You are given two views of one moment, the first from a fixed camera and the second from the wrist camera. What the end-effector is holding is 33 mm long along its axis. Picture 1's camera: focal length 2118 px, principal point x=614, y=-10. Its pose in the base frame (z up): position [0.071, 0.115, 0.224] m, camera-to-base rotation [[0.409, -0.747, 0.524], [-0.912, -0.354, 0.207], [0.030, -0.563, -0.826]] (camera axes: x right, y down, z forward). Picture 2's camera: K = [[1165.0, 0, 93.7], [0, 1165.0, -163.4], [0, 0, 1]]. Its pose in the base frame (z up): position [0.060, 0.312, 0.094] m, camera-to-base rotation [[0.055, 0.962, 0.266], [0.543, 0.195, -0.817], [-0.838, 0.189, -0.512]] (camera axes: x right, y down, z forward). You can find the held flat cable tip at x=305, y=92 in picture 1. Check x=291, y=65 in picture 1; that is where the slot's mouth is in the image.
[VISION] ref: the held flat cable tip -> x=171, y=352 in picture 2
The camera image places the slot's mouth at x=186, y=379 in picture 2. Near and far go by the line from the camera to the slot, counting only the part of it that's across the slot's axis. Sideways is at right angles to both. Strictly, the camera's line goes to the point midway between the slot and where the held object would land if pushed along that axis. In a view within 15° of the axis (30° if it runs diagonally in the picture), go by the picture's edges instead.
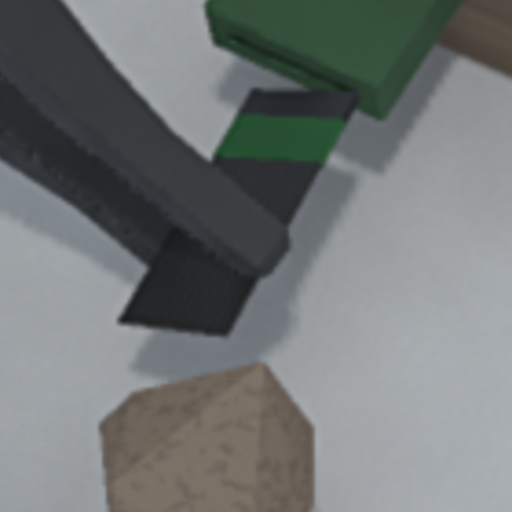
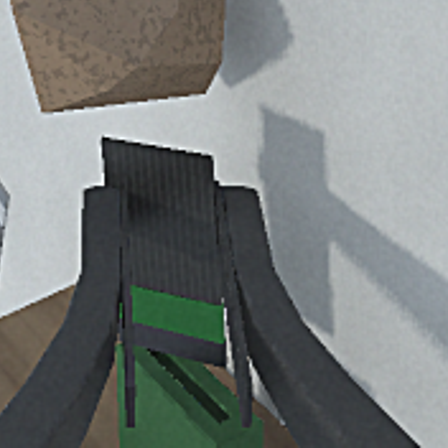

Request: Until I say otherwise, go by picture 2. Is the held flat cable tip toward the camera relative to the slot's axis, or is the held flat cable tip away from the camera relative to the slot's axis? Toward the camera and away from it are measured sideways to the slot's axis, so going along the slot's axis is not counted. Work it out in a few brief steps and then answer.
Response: Picture 2: tip at x=171, y=352, slot at x=186, y=379
Picture 1: tip at x=305, y=92, slot at x=291, y=65
Let g be the gap along the axis, d the offset away from picture 2's camera, and s the offset to the right in picture 2
s ≈ -2.0 mm
In picture 2 it looks 3.6 mm out along the axis: 0.74 g + 0.67 d = 3.6
In picture 1 it looks 3.1 mm across the axis (right is positive): 0.97 d - 0.24 s = 3.1
Solving: g = 2.4 mm, d = 2.7 mm
=> away

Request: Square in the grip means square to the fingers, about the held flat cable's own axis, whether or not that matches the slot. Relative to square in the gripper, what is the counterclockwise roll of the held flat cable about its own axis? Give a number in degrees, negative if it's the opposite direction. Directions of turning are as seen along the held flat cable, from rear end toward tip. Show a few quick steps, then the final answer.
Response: Across its tip, its midline runs from x=120, y=338 to x=226, y=366
Square in the fingers, that would run from x=114, y=356 to x=229, y=347
So it's rolled about 27° clockwise
=> -27

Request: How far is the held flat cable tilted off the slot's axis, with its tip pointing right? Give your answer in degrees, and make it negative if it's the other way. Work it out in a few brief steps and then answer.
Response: Tip at x=171, y=352
30 mm back along its center line: x=156, y=164
If it were straight, that would be at x=168, y=172
The difference has a component of 12.0 px left
At about 7.26 px/mm, that's 12.0 / 7.26 = 1.7 mm
Its rear end leans asin(1.7 / 30) = 3° that way, so its tip points right
=> 3

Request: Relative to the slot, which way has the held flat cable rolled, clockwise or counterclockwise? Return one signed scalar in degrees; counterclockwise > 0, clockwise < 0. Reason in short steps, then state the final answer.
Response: Across its tip, its midline runs from x=120, y=338 to x=226, y=366
Matched to the slot, that would run from x=138, y=323 to x=207, y=383
So it's rolled about 30° counterclockwise
=> 30

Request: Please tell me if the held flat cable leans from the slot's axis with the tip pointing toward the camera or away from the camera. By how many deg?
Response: 4° toward

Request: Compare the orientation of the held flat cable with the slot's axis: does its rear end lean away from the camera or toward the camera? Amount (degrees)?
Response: 4° away

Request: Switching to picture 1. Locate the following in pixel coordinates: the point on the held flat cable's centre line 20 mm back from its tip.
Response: x=225, y=233

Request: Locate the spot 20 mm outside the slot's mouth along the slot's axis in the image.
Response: x=199, y=199

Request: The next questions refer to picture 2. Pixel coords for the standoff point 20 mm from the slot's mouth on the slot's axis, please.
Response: x=184, y=261

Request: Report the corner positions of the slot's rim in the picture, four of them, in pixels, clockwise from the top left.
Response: x=145, y=346, x=155, y=341, x=230, y=415, x=219, y=421

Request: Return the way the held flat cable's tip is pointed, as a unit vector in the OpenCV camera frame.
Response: [0.08, 0.97, 0.23]

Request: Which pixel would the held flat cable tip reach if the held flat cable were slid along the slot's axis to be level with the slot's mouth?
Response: x=172, y=365

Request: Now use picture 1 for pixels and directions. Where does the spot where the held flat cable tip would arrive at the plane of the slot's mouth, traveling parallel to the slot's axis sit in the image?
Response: x=316, y=77

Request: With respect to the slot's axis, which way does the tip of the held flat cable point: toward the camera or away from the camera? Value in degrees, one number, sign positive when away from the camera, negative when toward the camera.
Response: 2

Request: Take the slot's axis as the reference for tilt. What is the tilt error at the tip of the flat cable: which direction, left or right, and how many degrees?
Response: Left, 4°

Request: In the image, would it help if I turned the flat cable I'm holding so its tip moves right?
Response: Yes
